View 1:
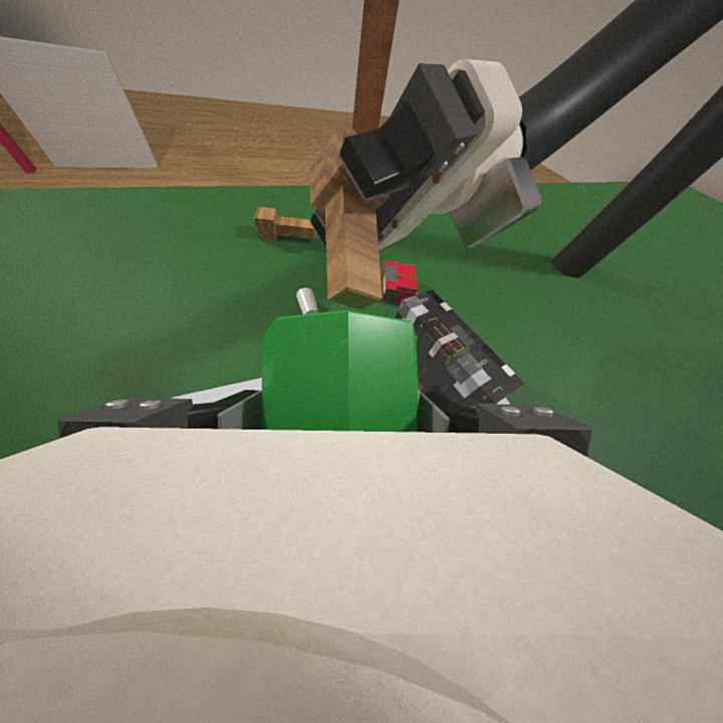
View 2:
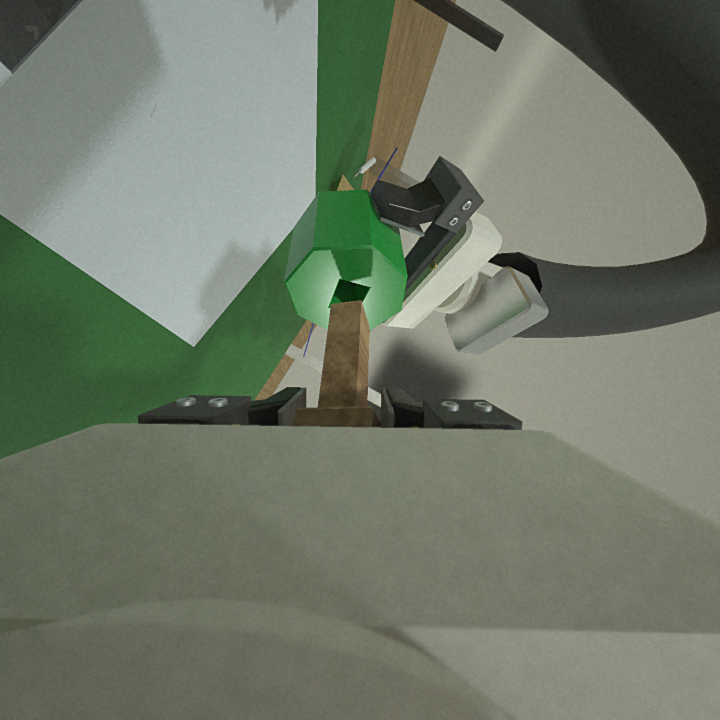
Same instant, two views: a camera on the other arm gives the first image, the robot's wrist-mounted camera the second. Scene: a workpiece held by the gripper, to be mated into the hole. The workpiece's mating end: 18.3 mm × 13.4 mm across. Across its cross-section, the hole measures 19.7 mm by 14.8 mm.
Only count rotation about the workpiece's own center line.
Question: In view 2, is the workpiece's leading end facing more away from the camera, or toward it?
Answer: Away

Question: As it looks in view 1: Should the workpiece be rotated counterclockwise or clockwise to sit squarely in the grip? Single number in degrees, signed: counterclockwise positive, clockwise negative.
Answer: 13

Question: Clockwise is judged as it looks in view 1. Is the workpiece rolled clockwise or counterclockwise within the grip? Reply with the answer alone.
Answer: Clockwise

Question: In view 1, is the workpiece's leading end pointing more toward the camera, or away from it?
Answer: Toward

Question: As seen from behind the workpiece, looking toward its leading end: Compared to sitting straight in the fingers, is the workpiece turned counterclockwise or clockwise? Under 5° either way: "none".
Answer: Counterclockwise
